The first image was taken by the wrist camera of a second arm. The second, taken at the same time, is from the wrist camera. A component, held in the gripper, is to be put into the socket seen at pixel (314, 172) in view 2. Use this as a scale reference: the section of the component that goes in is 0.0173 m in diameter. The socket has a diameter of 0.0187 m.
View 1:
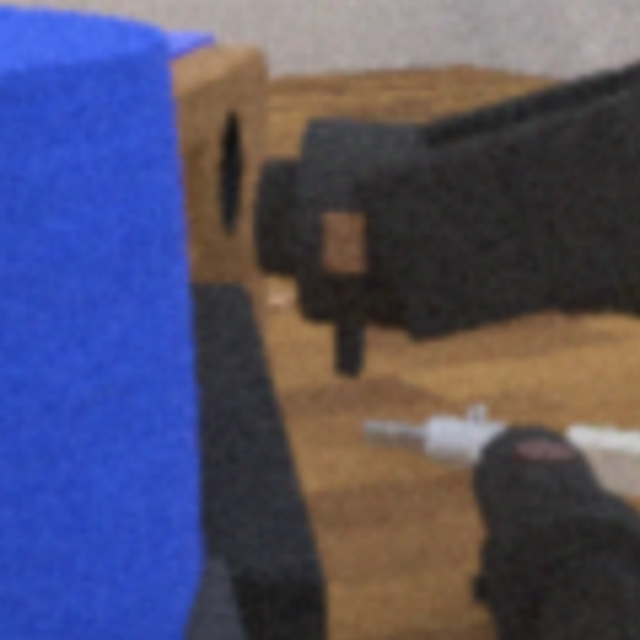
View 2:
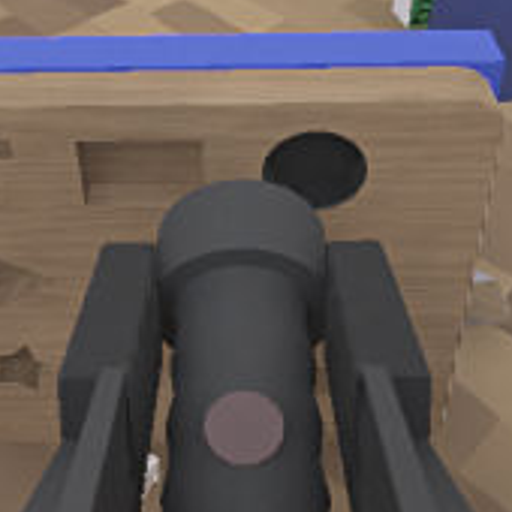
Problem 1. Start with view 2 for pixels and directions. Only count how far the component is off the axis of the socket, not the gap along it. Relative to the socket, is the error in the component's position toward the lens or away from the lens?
Away from the lens
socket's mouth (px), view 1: (231, 172)
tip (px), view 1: (263, 216)
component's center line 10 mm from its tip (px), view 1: (333, 220)
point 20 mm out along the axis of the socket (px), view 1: (364, 179)
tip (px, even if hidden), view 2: (240, 216)
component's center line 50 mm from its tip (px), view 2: (245, 488)
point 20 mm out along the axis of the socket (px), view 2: (324, 252)
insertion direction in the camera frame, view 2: [0.01, -0.55, 0.84]
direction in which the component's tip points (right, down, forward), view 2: [0.01, -0.55, 0.84]
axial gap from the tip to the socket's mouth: 7.4 mm
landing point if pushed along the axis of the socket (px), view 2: (240, 188)
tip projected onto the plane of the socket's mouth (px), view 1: (212, 213)
